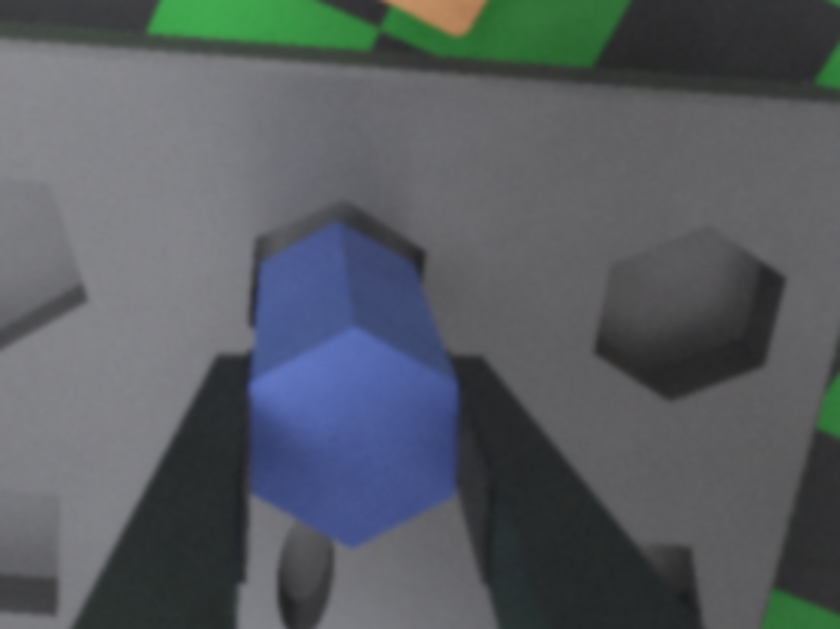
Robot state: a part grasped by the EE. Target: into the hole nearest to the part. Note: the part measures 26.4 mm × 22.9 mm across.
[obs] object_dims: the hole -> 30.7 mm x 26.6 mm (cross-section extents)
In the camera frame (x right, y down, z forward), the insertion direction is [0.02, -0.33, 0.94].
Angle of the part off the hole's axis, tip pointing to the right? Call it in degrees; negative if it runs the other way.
-1

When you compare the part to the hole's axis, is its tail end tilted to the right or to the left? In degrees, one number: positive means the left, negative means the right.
-1

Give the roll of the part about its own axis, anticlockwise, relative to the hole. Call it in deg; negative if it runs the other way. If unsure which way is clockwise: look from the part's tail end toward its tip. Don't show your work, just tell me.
5

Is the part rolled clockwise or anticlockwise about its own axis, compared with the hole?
anticlockwise

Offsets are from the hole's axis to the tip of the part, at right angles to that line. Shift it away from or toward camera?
Away

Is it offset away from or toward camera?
Toward

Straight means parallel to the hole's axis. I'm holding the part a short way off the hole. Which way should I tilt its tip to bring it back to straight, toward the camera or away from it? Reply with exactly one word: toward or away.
toward

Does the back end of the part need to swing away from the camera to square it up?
Yes
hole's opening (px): (335, 289)
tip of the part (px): (336, 306)
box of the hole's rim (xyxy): [248, 204, 425, 369]
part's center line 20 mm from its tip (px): (342, 354)
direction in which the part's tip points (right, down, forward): [0.03, -0.16, 0.99]
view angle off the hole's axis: 28 deg
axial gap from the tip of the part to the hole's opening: 7.2 mm
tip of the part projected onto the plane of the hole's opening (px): (335, 283)
